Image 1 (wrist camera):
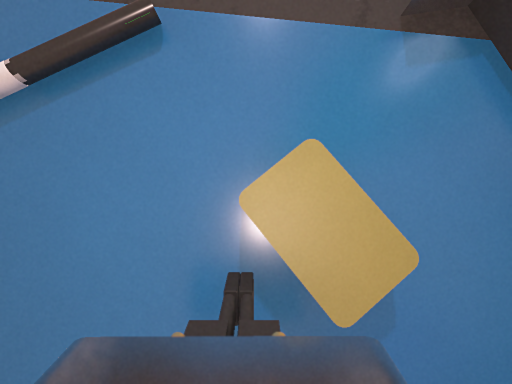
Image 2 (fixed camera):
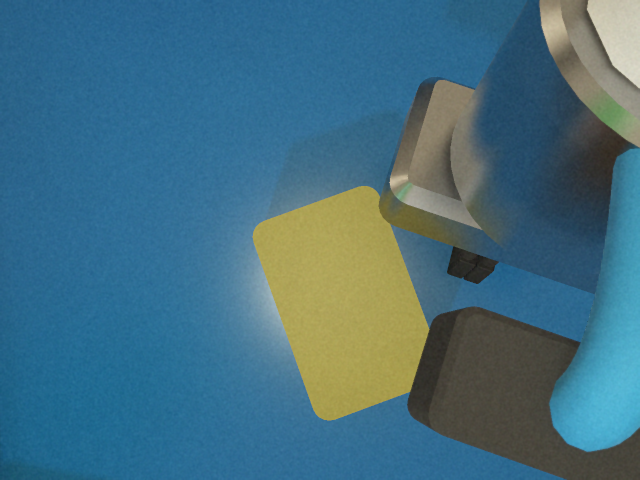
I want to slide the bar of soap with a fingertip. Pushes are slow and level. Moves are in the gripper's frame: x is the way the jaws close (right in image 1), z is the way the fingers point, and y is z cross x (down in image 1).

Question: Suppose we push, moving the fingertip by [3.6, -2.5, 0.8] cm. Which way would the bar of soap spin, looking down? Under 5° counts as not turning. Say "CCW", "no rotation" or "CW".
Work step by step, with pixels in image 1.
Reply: The push goes from [240, 287] to [299, 242].
In image 1, it goes mostly right.
The center of mass is at [320, 227].
The push's line passes through the center of mass.
Pushing right, through the center of mass, slides it with almost no turn.
Answer: no rotation

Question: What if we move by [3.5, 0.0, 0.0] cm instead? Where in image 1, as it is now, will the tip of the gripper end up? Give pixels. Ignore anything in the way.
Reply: [299, 287]
